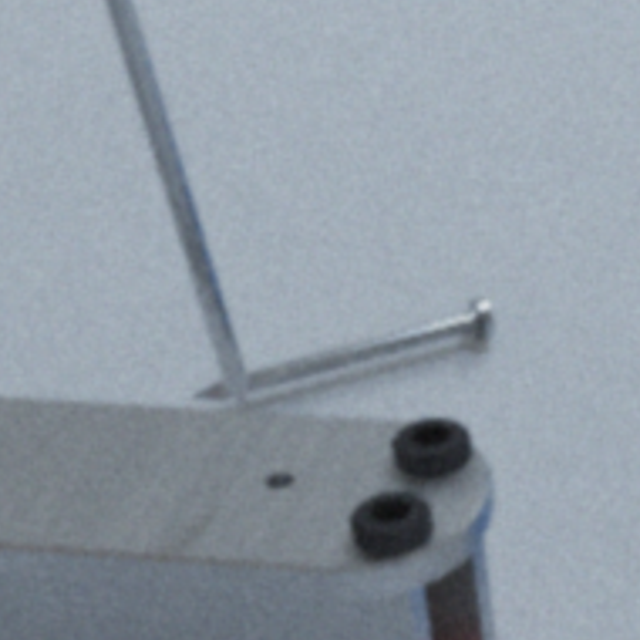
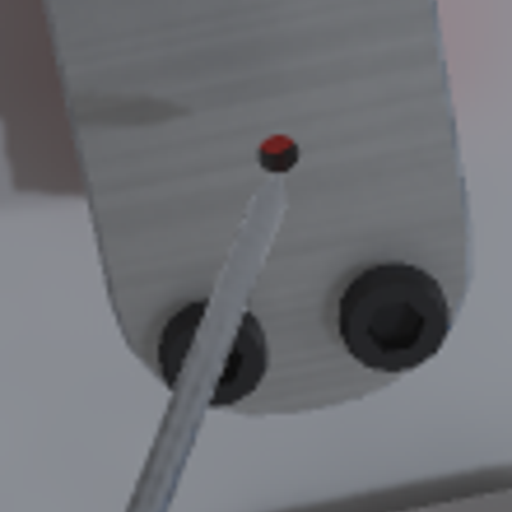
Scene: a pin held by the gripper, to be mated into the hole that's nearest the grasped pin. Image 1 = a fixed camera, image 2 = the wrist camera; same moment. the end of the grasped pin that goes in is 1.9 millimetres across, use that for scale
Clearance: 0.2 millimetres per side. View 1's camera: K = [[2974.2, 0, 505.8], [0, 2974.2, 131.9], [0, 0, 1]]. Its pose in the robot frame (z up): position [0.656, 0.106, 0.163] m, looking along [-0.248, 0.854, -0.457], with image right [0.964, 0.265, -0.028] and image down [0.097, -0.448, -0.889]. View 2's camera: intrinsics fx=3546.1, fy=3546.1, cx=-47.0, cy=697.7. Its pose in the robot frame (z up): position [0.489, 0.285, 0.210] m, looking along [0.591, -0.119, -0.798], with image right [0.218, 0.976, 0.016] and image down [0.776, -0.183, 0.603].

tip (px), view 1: (243, 406)
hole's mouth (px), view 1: (279, 480)
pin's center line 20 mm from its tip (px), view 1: (185, 215)
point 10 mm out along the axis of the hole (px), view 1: (261, 368)
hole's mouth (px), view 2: (278, 154)
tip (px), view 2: (279, 174)
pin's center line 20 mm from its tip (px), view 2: (203, 367)
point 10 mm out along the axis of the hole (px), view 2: (292, 232)
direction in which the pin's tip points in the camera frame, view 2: [0.26, -0.59, 0.77]
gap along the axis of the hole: 6.6 mm
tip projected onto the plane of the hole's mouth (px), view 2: (270, 124)
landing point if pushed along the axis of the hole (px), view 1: (255, 480)
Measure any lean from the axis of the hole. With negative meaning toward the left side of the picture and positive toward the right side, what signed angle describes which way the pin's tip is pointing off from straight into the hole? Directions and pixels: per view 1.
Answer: +5°
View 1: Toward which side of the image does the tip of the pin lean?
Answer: Right
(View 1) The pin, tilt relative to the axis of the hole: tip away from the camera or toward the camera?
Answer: away
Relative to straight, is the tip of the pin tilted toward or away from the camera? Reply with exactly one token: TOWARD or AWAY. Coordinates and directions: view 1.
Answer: AWAY
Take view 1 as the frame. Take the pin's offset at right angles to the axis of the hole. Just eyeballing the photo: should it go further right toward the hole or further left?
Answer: It should go further right.
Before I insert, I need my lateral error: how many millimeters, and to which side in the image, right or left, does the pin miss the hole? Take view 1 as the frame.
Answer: 1.8 mm, left
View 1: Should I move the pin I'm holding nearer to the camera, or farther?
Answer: I should move it nearer.
